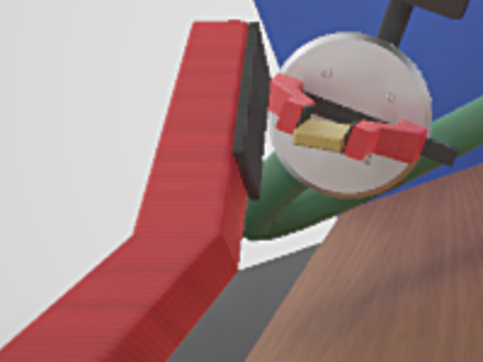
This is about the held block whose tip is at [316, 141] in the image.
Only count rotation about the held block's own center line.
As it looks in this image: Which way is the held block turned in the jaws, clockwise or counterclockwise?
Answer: counterclockwise
